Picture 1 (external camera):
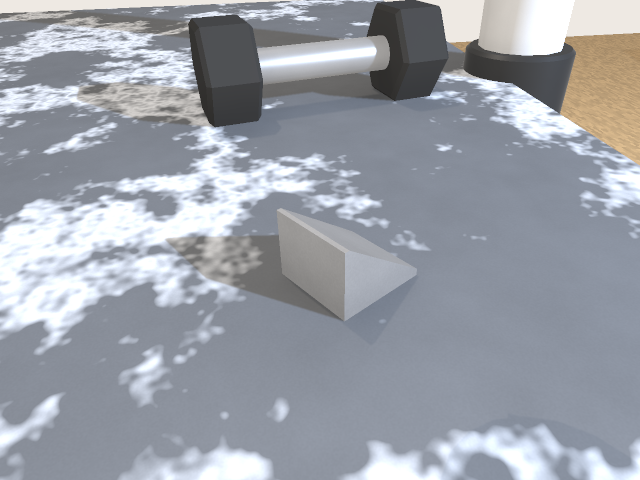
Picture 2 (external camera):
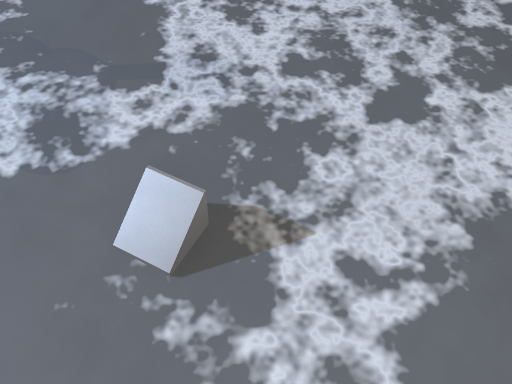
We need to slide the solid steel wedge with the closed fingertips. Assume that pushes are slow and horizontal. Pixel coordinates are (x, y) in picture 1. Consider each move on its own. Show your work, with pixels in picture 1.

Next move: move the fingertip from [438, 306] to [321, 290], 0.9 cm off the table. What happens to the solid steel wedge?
Center of mass: [338, 258]
Looking along the push, its line passes 1.8 cm left of the center of mass.
Pushing on the left turns it clockwise.
Answer: It slides, and turns clockwise by about 35° (seen from above).

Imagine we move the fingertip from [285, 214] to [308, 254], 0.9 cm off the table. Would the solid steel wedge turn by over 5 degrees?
Center of mass: [338, 258]
Looking along the push, its line passes 0.9 cm right of the center of mass.
Pushing on the right turns it counterclockwise.
Answer: Yes.

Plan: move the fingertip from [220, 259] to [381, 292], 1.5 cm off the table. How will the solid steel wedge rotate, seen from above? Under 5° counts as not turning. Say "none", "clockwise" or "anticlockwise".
Center of mass: [338, 258]
Looking along the push, its line passes 2.0 cm right of the center of mass.
Pushing on the right turns it counterclockwise.
Answer: anticlockwise

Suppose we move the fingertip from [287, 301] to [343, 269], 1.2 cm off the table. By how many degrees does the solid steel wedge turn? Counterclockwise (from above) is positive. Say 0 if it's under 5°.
Center of mass: [338, 258]
Looking along the push, its line passes 0.8 cm right of the center of mass.
Pushing on the right turns it counterclockwise.
Answer: 32
